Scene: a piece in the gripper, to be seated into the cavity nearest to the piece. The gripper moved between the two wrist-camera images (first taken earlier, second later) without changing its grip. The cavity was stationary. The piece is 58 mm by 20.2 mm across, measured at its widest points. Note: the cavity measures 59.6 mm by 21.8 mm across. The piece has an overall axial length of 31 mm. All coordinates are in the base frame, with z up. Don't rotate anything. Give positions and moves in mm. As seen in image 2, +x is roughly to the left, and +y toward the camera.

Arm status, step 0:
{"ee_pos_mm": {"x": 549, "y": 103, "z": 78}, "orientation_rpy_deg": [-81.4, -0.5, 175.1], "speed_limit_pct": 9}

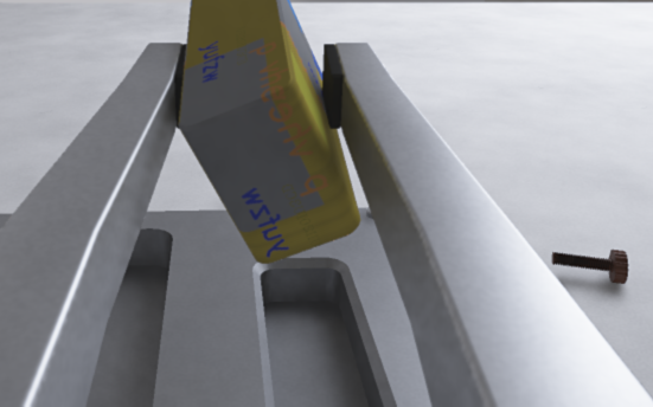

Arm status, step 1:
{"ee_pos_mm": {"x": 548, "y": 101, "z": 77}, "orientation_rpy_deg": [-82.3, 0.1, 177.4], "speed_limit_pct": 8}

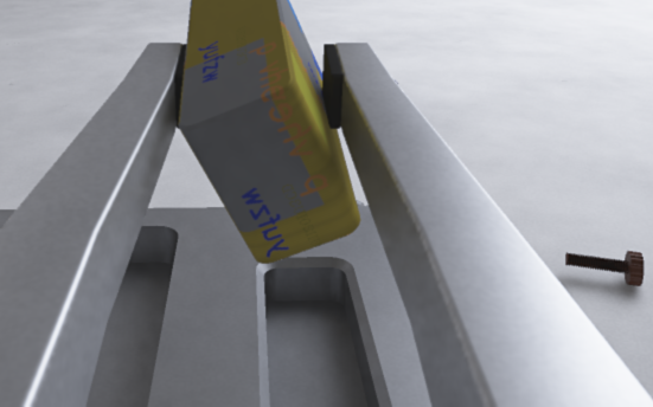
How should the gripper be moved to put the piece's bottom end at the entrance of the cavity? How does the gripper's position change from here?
{"x": -5, "y": -4, "z": -45}
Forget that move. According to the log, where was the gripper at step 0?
{"x": 549, "y": 103, "z": 78}
